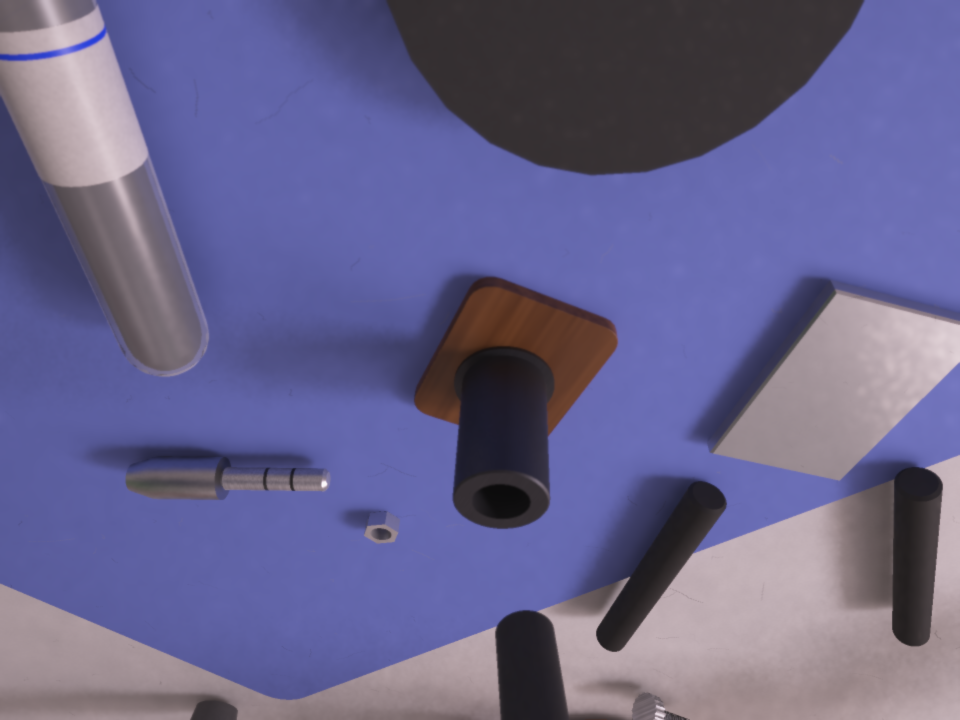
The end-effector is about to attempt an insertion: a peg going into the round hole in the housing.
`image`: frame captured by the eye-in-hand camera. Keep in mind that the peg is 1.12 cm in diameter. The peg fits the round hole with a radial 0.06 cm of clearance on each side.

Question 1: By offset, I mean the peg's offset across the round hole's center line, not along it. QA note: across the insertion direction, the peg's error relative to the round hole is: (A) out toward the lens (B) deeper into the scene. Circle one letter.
B
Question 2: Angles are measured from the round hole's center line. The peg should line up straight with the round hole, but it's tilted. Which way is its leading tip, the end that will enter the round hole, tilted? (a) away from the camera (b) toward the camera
a
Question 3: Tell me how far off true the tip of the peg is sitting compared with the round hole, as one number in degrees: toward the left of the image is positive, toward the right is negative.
5°
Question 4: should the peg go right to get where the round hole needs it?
no
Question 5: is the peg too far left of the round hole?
no
